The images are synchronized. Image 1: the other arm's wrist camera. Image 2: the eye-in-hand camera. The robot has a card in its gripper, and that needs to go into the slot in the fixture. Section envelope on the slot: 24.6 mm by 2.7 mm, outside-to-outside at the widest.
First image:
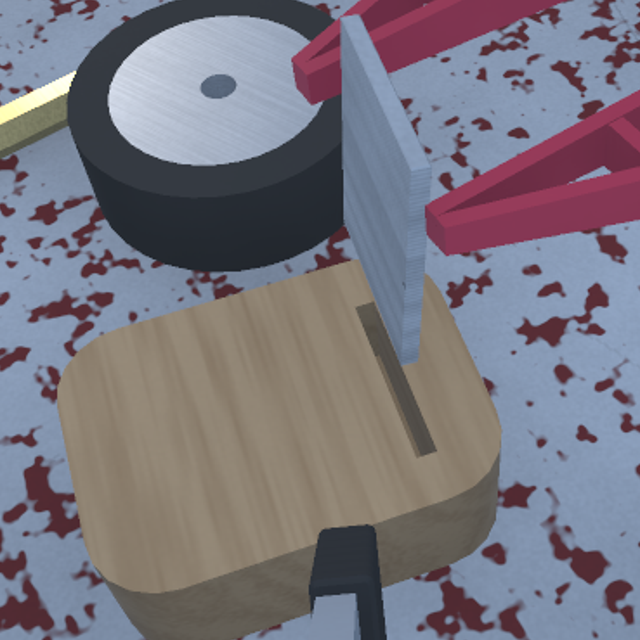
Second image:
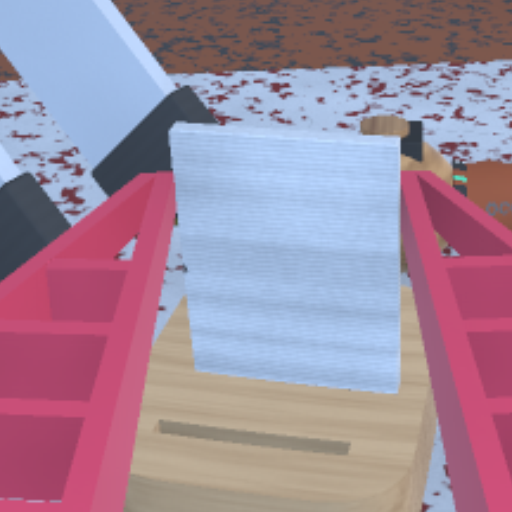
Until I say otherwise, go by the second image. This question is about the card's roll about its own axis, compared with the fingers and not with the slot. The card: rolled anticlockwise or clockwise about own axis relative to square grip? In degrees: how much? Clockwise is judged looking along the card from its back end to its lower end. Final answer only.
clockwise, 14°
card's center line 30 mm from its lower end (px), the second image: (283, 150)
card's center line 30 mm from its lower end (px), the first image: (383, 101)
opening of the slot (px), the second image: (250, 438)
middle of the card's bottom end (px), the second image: (296, 378)
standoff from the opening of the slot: 10 mm
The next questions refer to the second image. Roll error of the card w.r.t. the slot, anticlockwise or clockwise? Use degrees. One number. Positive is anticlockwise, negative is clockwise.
-1
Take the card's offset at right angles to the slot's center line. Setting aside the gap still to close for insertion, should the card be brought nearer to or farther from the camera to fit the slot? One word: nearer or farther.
farther
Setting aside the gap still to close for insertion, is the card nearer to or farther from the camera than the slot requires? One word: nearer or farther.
nearer
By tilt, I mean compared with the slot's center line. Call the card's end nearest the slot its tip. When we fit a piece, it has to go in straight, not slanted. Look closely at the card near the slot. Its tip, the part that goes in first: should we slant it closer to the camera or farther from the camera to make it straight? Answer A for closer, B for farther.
A
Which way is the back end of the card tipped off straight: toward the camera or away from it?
The back end is tipped toward the camera.
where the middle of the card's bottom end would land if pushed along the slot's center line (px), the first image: (383, 337)
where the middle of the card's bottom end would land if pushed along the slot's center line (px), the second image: (298, 447)
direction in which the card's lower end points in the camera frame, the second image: [0.04, 0.93, 0.36]
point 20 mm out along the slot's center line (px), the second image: (241, 299)
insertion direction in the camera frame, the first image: [0.02, 0.58, 0.82]
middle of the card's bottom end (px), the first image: (379, 289)
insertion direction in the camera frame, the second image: [0.03, 0.96, 0.29]
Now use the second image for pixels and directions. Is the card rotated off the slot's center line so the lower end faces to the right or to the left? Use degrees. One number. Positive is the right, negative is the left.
1
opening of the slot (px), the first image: (394, 375)
